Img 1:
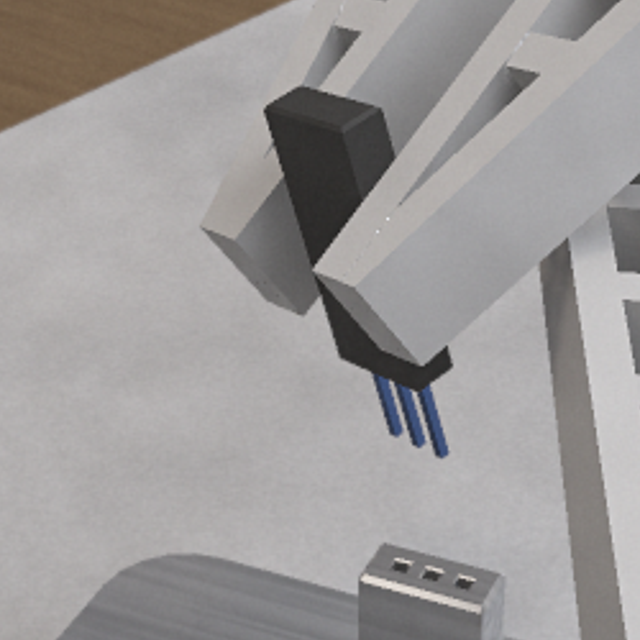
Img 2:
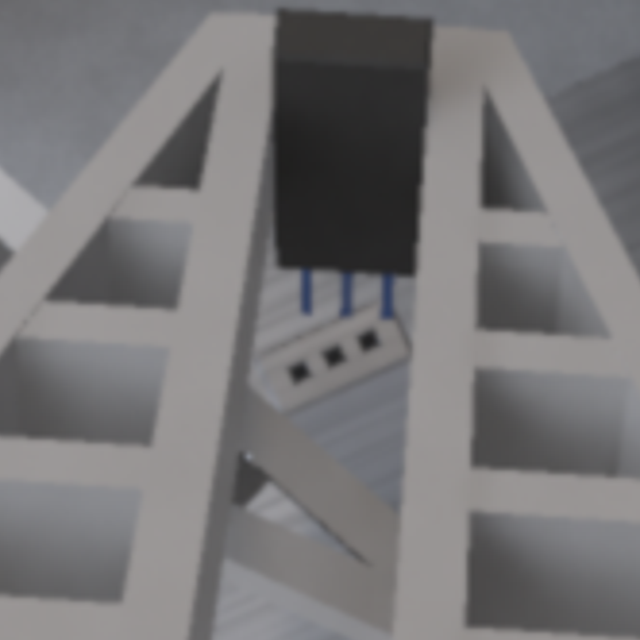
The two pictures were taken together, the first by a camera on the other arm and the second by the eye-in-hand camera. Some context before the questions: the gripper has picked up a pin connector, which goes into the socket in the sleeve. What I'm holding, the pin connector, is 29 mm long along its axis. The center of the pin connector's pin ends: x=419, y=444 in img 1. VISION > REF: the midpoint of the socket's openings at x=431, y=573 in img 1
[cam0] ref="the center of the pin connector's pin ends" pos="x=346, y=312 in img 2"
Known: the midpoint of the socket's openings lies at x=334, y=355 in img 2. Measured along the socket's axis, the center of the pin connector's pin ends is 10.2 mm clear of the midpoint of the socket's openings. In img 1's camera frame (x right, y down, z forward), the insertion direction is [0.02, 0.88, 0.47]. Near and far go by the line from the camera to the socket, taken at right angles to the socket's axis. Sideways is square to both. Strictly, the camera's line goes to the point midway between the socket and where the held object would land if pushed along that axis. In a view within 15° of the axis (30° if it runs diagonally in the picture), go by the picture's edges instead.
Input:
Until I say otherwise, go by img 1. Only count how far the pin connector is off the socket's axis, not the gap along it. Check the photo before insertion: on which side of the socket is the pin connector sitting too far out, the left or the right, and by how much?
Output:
The left, 1.2 mm

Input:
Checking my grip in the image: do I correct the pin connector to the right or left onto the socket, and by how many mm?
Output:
Right, 1.2 mm

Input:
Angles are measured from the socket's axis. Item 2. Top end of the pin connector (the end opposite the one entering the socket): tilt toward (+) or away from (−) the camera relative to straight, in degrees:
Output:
2.4°

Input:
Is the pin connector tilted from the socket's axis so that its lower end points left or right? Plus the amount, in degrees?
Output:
14.4° right

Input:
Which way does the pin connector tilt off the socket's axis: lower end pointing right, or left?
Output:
right

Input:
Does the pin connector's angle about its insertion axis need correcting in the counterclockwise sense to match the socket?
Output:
Yes.

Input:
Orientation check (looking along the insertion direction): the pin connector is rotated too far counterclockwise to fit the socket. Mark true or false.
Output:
False

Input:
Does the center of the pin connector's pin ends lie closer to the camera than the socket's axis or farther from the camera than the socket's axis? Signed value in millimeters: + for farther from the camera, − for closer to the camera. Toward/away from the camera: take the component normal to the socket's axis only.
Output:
2.1

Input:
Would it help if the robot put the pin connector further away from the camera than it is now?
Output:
No

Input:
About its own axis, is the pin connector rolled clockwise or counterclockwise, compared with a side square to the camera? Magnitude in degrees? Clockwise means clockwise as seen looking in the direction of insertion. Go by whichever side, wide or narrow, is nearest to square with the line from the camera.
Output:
33.1° counterclockwise
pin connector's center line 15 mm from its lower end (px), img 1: x=369, y=274
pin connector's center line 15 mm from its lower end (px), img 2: x=349, y=178
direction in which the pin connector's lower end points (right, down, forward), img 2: [-0.02, 0.52, 0.86]
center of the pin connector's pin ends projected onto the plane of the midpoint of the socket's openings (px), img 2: x=368, y=364
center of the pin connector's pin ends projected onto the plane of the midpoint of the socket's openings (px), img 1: x=416, y=555

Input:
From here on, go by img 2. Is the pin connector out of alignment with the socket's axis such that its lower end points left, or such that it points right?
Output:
left

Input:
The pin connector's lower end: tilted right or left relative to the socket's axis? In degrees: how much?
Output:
12.5° left
